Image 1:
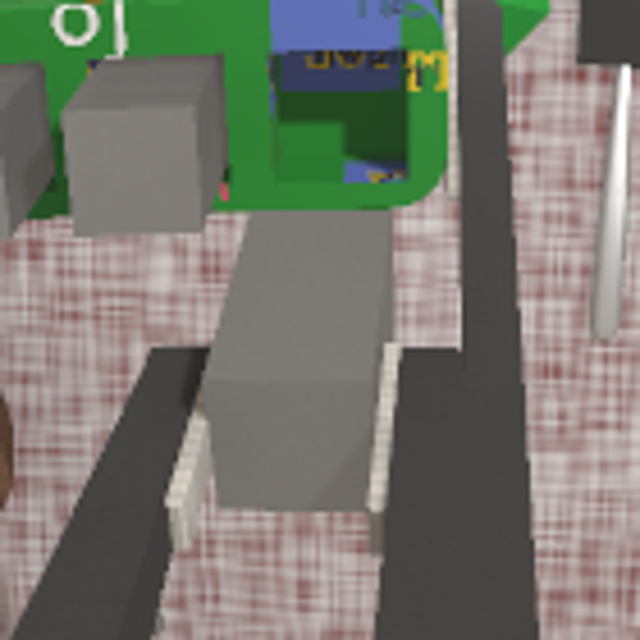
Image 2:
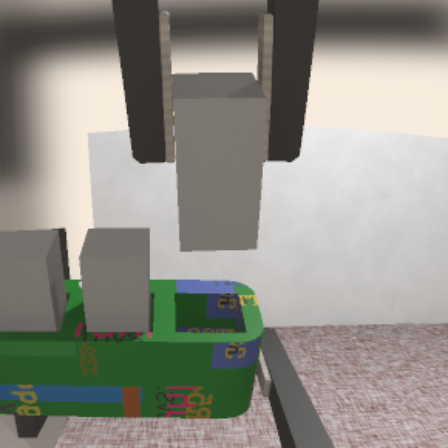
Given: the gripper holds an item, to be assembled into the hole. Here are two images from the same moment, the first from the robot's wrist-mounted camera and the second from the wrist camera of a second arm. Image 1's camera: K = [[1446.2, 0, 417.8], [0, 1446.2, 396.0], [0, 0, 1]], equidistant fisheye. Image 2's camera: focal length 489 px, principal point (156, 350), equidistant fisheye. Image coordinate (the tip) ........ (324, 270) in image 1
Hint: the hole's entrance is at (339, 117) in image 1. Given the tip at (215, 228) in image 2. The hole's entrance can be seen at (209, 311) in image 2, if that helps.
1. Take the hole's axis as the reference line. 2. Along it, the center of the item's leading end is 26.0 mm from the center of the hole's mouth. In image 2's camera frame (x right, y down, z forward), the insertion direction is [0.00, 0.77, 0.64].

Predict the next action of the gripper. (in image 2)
Tilt the item's back end 2° right and 9° farther from the camera, pivoting on its tip. Move the item 9 mm farther from the camera. Then guide it straight in.

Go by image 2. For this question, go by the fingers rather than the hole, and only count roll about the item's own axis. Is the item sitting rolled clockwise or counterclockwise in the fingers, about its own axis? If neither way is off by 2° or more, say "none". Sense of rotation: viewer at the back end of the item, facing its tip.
none
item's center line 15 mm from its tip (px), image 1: (309, 353)
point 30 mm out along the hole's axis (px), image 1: (328, 204)
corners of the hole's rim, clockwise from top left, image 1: (267, 52), (408, 48), (410, 181), (273, 184)
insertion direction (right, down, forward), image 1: [-0.01, -0.46, 0.89]
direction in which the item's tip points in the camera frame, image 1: [0.04, -0.59, 0.81]
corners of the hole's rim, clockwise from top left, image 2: (174, 292), (238, 293), (246, 333), (175, 332)
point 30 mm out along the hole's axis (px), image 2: (217, 194)
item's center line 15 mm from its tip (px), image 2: (216, 160)
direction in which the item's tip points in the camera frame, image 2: [0.06, 0.66, 0.75]
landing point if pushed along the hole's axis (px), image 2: (207, 334)
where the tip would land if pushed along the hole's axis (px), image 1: (334, 186)
